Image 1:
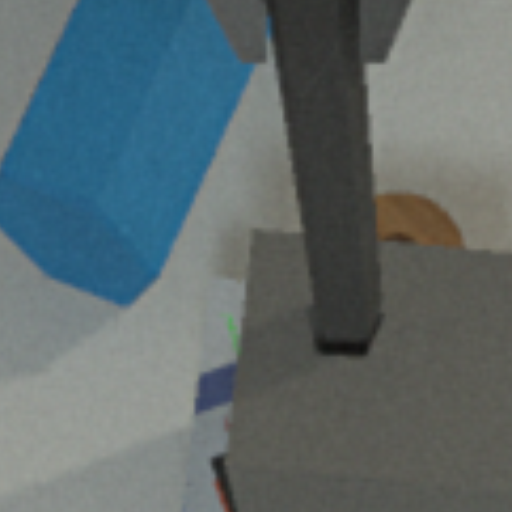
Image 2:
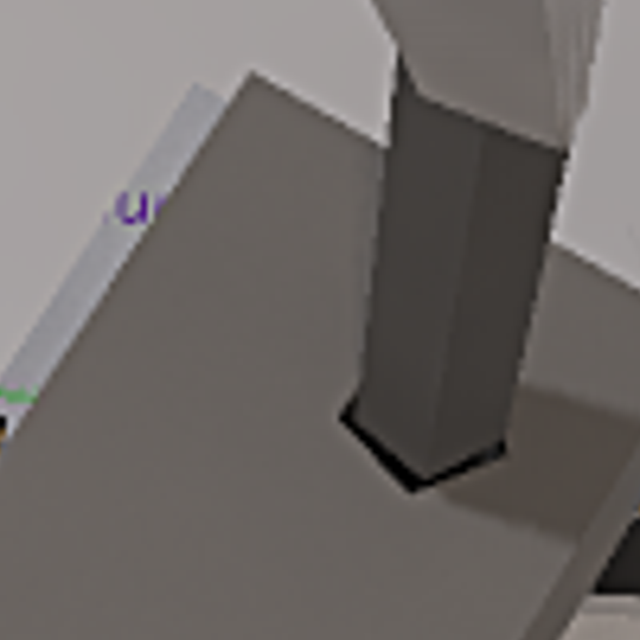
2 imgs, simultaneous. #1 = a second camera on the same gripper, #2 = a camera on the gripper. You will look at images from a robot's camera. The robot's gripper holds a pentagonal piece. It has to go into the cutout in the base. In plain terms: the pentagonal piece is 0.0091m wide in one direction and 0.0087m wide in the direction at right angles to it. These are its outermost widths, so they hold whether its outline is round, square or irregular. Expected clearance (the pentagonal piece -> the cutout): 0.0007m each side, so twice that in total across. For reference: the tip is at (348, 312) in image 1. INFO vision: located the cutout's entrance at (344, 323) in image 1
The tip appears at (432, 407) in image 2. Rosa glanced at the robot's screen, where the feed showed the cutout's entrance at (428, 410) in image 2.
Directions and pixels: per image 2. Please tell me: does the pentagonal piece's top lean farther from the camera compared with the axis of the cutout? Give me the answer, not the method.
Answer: Yes

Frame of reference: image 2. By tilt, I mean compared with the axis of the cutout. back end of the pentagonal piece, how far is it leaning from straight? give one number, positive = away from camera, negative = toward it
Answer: +3°

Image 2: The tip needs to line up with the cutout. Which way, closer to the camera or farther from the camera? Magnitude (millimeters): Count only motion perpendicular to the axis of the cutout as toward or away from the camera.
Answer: 1 mm farther
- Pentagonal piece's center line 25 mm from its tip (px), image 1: (333, 191)
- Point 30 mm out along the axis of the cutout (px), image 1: (337, 173)
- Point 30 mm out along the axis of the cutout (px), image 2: (466, 191)
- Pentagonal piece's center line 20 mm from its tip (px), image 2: (458, 252)
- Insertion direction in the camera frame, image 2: [-0.04, 0.21, 0.98]
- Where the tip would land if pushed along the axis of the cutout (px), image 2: (430, 420)
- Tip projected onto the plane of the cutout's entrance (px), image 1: (348, 321)
